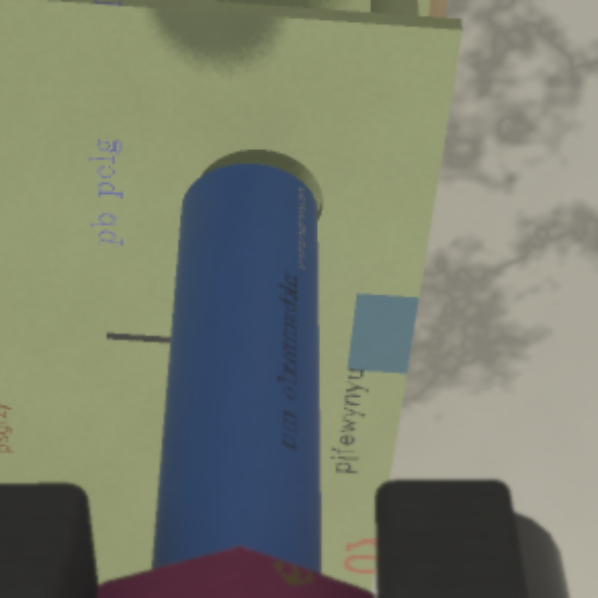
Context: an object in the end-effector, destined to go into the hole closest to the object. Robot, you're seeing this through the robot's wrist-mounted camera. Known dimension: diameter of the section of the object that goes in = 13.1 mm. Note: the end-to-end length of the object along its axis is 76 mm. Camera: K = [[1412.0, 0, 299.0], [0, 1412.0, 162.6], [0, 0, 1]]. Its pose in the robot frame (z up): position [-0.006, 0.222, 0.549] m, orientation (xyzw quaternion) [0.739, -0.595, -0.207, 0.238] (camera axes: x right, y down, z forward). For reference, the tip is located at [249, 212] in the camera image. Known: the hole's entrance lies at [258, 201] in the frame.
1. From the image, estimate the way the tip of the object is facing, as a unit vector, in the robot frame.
[0.12, 0.05, -0.99]

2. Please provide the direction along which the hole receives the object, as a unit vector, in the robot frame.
[0.00, 0.00, -1.00]

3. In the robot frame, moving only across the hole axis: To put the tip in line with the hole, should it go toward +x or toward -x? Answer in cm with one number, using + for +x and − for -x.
-0.64

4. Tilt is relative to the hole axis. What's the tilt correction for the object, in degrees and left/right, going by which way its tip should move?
1.9° right

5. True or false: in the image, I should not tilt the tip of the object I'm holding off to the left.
True

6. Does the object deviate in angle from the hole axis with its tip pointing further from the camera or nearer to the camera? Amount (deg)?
7.5° nearer

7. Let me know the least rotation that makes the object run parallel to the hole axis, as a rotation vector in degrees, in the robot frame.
[-3, 7, 0]

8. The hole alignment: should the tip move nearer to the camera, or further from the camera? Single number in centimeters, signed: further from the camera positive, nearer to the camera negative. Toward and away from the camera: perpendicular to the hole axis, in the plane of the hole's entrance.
+0.65
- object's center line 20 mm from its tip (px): [243, 381]
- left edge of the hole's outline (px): [194, 196]
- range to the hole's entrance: 14.7 cm
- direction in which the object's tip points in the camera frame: [0.00, -0.70, 0.71]

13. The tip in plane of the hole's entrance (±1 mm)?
no
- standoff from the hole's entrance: 1.00 cm
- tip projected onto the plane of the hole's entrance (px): [254, 150]
